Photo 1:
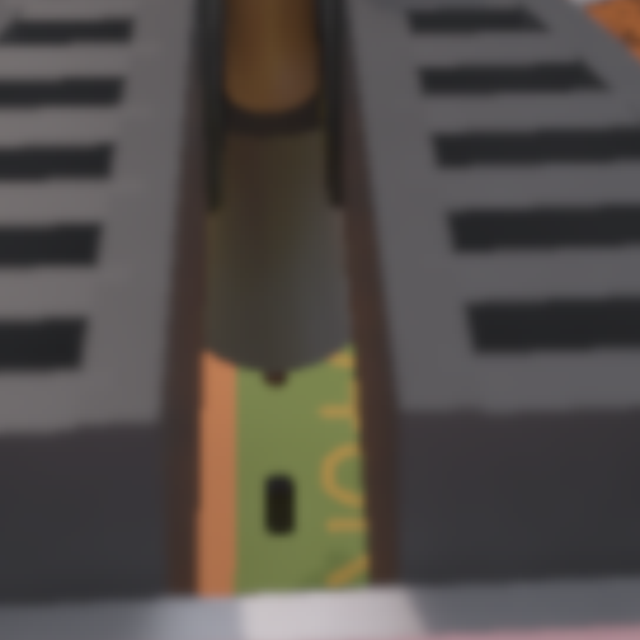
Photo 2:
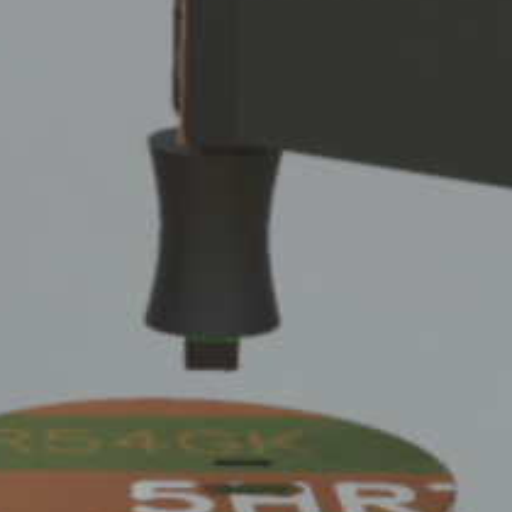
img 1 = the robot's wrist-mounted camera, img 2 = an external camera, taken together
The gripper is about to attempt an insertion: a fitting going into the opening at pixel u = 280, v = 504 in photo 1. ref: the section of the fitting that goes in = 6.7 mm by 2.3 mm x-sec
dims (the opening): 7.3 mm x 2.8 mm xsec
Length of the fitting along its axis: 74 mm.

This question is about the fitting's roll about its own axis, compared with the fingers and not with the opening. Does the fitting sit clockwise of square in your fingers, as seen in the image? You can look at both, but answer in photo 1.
Yes

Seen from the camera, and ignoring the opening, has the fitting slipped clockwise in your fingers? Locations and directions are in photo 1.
Yes

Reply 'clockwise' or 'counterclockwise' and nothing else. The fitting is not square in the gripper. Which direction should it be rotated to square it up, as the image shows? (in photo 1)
counterclockwise

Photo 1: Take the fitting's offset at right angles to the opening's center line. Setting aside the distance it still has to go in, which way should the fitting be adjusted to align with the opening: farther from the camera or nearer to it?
Nearer

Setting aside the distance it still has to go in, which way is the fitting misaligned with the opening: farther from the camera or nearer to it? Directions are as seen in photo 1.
Farther

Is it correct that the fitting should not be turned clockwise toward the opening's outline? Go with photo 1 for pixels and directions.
Yes

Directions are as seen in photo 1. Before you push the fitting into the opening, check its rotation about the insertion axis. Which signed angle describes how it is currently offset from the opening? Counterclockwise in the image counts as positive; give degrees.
-7°

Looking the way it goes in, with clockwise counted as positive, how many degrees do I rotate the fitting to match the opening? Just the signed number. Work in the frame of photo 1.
-7
